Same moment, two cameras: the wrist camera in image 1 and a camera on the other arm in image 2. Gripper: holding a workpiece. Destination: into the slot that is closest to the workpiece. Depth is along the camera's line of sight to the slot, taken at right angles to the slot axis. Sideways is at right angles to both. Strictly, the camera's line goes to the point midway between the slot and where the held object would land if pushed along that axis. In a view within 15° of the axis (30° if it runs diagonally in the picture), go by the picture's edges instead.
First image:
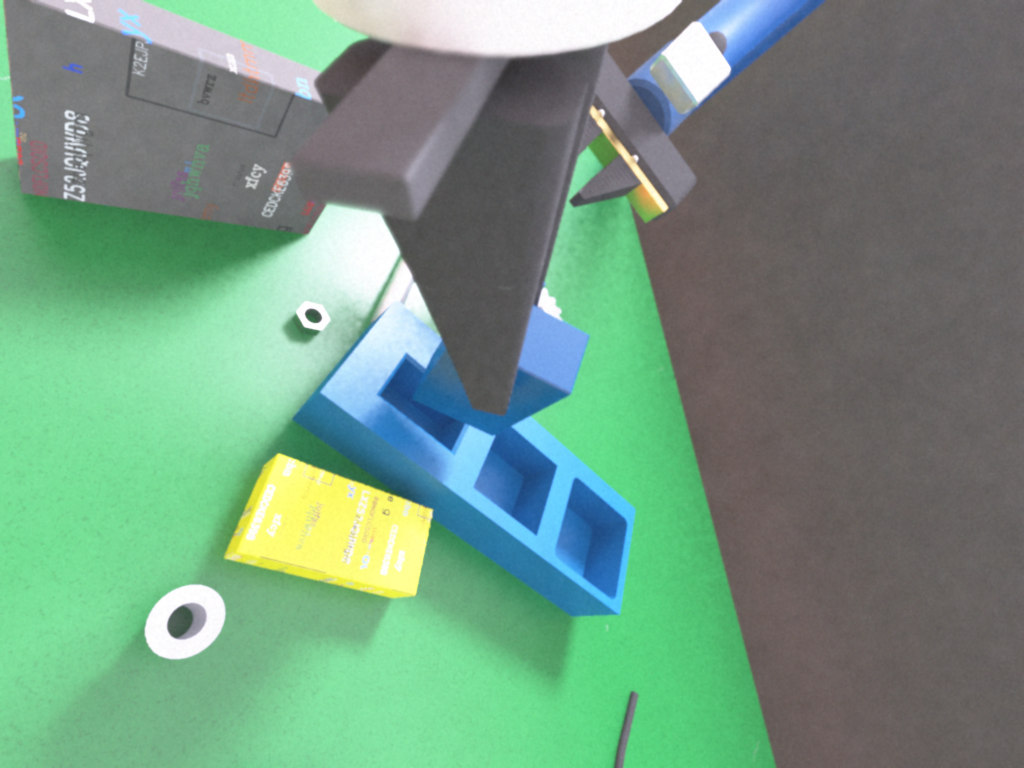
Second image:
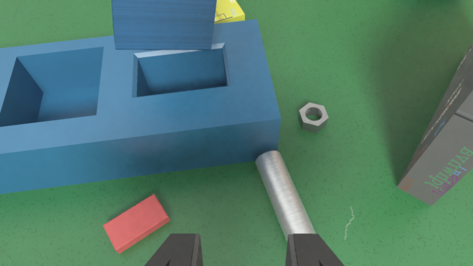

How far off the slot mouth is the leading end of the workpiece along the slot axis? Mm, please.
23 mm

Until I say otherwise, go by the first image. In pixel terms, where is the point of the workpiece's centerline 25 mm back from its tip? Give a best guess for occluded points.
x=475, y=383

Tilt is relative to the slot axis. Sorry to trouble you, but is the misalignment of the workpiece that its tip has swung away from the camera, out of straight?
Yes

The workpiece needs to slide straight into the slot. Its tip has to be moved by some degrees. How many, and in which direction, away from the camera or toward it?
21 degrees, toward the camera.

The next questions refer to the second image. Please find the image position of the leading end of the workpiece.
x=161, y=39

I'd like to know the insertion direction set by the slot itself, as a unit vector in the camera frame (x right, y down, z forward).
[0.04, 0.55, 0.83]

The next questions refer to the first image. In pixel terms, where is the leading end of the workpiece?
x=461, y=396

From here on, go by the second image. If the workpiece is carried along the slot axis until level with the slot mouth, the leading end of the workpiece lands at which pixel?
x=169, y=70

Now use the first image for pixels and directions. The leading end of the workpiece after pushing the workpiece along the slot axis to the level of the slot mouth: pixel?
x=438, y=410

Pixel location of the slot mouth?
x=430, y=403

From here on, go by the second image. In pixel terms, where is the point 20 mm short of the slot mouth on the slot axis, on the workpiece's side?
x=174, y=42

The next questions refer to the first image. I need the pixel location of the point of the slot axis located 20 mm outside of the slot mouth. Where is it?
x=450, y=390

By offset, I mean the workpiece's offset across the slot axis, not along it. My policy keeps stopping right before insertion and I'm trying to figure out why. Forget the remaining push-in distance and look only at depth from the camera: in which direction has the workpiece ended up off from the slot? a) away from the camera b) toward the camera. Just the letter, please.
a

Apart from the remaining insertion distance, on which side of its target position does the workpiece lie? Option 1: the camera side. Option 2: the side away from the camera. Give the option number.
2

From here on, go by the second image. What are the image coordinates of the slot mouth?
x=180, y=68

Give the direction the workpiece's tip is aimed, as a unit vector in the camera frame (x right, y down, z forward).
[-0.15, 0.78, 0.60]

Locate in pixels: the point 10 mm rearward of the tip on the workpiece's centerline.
x=161, y=20

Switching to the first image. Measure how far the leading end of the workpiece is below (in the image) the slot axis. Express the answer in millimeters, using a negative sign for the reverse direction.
6

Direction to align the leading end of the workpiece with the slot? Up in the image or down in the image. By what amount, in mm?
6 mm up

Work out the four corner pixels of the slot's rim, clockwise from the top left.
x=407, y=356, x=472, y=411, x=453, y=450, x=381, y=394

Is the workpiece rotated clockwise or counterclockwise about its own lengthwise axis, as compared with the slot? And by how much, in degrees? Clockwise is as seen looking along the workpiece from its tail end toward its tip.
9° counterclockwise

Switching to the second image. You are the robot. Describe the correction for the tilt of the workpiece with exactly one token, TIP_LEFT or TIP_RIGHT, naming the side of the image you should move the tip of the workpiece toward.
TIP_RIGHT

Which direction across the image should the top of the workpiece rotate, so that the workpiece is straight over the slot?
Left
